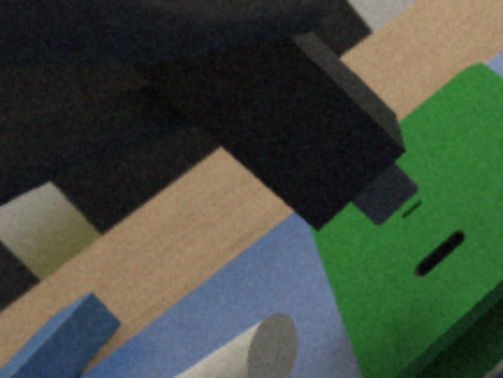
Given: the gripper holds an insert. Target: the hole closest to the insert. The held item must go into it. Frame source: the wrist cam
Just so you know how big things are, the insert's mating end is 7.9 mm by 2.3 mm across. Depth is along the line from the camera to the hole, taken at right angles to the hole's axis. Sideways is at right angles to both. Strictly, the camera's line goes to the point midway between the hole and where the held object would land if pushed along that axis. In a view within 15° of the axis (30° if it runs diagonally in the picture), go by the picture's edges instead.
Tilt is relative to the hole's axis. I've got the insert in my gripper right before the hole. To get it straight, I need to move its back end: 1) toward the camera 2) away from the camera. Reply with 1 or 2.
1
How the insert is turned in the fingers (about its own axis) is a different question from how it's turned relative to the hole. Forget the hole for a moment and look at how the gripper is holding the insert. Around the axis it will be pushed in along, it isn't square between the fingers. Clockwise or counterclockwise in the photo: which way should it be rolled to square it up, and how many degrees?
clockwise, 18 degrees
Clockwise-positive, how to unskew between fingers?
+18°
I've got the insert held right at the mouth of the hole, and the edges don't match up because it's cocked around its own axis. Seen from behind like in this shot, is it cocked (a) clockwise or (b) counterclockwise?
a
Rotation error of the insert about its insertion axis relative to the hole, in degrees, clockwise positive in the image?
+7
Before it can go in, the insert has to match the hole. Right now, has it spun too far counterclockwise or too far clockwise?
clockwise
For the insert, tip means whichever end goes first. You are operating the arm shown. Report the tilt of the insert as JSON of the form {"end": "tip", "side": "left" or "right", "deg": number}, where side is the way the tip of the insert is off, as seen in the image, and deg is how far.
{"end": "tip", "side": "right", "deg": 5}
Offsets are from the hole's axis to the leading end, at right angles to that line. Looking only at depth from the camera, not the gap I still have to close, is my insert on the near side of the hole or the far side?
It's on the near side.
